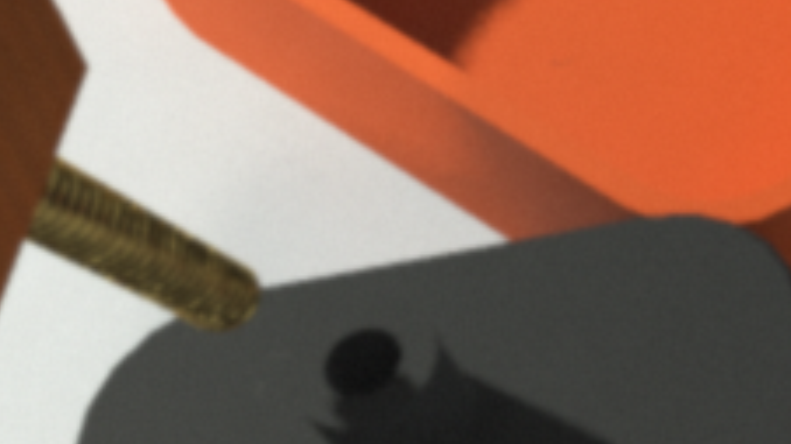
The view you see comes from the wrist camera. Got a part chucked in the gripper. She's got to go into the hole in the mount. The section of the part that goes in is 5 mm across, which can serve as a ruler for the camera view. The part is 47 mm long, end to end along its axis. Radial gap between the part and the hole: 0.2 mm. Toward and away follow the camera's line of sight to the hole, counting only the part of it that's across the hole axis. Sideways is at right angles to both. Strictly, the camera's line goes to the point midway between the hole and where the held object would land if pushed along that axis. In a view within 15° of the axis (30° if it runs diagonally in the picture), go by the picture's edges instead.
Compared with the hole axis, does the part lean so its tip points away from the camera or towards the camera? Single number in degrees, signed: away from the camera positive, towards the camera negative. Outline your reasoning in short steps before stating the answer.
Tip at (226, 298)
20 mm back along its center line: (66, 211)
If it were straight, that would be at (90, 132)
The difference has a component of 47.3 px towards the camera
At about 12.9 px/mm, that's 47.3 / 12.9 = 3.7 mm
Its upper end leans asin(3.7 / 20) = 11° that way, so its tip points away from the camera
Answer: 11
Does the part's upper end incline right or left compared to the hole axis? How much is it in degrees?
10° left
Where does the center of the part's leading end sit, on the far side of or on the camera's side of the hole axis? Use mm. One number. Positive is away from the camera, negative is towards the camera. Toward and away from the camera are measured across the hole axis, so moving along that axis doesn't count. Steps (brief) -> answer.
Tip at (226, 298), hole at (363, 362)
Gap along the axis ≈ 6.2 mm
Pushed straight in, it lands at (262, 341)
Its miss has a component of 74.3 px away from the camera
Scale that way ≈ 11.66 px/mm
Offset = 74.3 / 11.66 = 6.4 mm
Answer: 6.4
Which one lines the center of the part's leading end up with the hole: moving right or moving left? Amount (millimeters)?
4.3 mm right
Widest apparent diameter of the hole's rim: 83 px
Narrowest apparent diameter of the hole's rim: 62 px
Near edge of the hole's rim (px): (382, 386)
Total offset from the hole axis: 7.7 mm
